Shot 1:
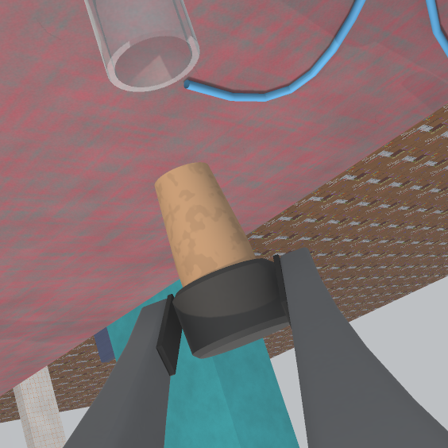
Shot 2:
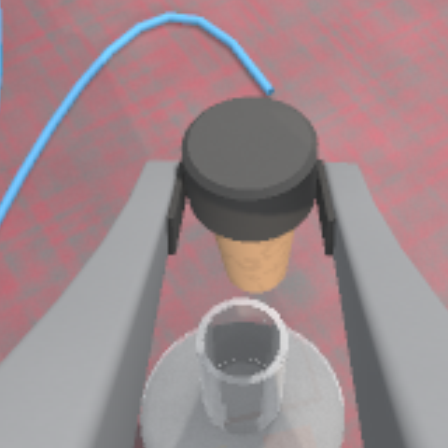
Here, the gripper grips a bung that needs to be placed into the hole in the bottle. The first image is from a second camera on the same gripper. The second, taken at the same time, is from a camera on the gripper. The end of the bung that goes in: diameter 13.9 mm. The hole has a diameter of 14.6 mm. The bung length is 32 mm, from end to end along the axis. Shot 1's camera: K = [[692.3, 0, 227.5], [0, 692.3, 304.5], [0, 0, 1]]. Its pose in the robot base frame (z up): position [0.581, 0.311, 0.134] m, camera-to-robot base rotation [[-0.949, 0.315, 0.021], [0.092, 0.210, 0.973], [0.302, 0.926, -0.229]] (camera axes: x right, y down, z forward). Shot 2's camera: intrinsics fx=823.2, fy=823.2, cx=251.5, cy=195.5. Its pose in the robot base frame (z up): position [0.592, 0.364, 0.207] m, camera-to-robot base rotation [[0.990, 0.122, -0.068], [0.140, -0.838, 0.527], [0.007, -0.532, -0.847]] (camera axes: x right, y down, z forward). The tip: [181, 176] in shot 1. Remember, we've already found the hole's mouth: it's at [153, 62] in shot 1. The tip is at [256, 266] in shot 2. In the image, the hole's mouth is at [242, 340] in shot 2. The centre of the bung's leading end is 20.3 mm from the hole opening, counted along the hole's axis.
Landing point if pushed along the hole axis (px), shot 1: [151, 82]
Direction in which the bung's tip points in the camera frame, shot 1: [-0.36, -0.92, 0.14]

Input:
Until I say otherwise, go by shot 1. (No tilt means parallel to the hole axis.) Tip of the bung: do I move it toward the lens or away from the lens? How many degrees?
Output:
Away from the lens, 5°

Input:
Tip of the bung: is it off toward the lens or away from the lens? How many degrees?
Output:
Toward the lens, 5°

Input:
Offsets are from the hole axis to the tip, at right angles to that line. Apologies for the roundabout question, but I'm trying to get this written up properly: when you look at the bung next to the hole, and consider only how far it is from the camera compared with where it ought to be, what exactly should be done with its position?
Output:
Move it closer to the camera

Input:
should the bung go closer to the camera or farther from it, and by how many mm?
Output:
closer to the camera, 6 mm
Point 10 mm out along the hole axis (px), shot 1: [169, 110]
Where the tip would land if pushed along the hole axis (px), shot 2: [255, 314]

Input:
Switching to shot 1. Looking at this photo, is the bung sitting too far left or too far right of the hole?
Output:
It's sitting too far left.

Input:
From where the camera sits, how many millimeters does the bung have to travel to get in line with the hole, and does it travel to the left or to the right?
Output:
2 mm, to the right
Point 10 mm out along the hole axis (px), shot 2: [241, 318]
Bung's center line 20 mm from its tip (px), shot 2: [252, 194]
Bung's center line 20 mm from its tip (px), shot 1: [221, 276]

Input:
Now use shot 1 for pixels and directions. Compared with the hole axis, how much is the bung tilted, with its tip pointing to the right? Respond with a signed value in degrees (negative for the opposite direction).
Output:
-3

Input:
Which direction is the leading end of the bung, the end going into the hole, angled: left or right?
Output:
left

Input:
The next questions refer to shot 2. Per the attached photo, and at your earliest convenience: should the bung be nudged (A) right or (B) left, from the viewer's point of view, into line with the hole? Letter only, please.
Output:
B

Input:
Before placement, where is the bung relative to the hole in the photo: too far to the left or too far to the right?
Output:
It's too far to the right.
